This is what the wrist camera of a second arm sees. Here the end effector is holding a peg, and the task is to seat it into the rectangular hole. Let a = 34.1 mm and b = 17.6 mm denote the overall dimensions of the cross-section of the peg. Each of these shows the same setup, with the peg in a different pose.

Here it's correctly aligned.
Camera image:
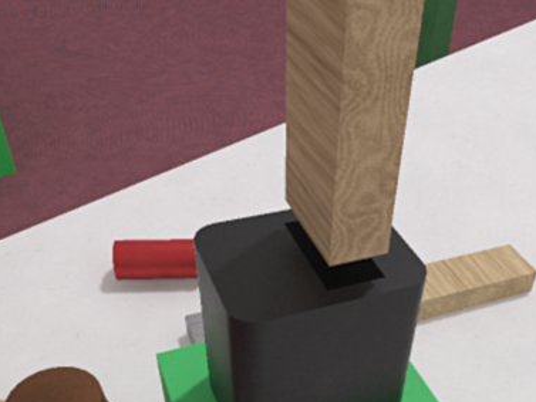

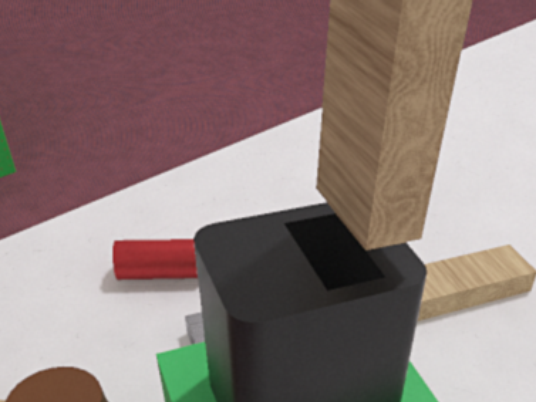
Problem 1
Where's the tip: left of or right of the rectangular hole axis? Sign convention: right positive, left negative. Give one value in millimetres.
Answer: +9
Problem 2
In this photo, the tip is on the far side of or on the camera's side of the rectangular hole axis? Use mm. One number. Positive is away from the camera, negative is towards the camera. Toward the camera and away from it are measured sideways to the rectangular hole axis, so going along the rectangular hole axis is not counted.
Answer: +5
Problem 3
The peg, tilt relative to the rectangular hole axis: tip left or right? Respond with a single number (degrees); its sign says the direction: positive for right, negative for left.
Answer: -2
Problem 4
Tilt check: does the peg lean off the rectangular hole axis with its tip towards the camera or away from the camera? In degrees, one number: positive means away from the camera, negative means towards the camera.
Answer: -2

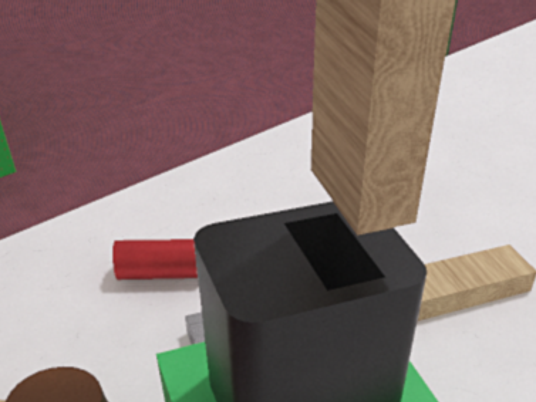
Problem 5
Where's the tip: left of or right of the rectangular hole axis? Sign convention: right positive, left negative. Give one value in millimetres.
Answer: +7
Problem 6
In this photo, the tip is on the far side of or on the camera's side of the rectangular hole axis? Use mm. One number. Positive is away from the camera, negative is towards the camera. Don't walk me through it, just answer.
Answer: +4
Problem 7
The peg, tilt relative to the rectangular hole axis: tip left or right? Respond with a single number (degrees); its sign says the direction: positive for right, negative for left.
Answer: 0
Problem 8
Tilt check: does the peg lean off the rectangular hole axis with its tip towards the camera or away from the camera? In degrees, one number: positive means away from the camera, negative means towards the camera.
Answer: +1

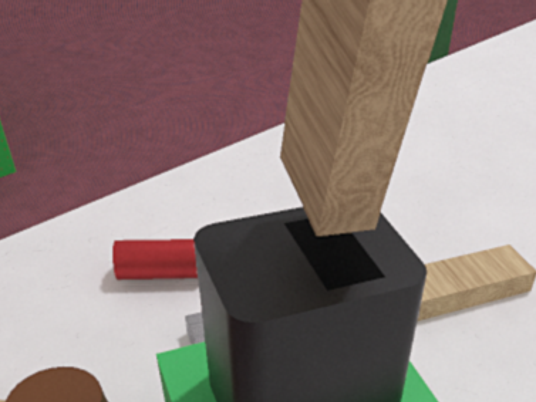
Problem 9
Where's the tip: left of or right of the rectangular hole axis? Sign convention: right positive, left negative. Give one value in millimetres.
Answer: -3
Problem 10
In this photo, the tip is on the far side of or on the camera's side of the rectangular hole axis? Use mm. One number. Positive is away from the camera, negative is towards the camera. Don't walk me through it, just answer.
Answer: +7
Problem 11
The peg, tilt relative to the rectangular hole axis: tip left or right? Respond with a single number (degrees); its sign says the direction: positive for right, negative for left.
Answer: -7
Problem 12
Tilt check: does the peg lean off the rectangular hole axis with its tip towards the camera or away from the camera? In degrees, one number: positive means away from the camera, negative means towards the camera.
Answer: +7

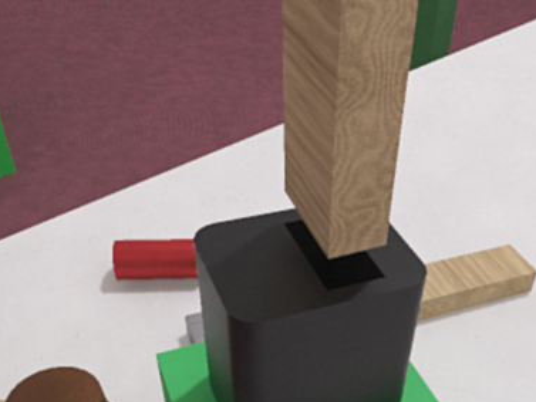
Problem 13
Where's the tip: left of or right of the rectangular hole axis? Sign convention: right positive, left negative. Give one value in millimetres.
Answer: 0
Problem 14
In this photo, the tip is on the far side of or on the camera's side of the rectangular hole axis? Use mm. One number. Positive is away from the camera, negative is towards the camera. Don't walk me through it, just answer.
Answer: +3
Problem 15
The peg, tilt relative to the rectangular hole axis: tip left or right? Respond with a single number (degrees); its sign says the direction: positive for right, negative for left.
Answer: +1
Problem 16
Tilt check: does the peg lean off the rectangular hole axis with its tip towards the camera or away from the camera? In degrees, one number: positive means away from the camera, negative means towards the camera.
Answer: +2
